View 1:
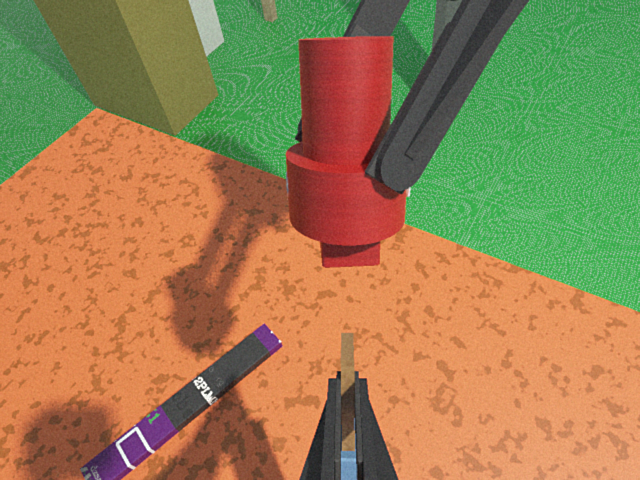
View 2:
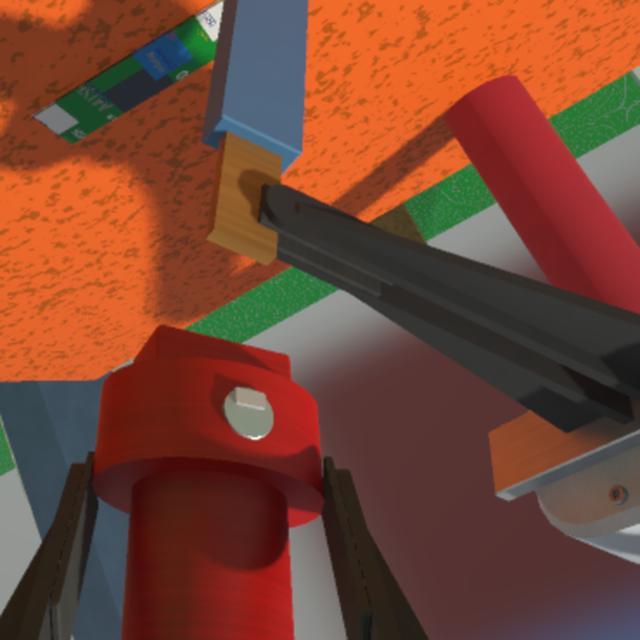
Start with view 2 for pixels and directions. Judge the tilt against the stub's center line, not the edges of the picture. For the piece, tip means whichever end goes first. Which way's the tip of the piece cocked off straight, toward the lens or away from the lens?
Toward
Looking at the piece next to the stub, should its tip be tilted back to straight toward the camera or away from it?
Its tip should be tilted back away from the camera.
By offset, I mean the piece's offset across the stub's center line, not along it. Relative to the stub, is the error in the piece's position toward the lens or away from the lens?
Toward the lens
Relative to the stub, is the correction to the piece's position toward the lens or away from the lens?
Away from the lens
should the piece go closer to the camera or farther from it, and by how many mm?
farther from the camera, 2 mm
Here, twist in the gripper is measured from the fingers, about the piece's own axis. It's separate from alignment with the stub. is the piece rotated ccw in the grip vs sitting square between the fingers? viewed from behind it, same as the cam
no
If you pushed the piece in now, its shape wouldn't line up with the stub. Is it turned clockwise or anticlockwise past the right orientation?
It's turned anticlockwise past it.
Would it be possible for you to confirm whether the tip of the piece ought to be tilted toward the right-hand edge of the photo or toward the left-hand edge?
It ought to be tilted toward the right-hand edge.
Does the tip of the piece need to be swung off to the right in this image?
Yes.
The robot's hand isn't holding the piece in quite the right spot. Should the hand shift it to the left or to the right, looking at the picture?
It should shift it to the right.
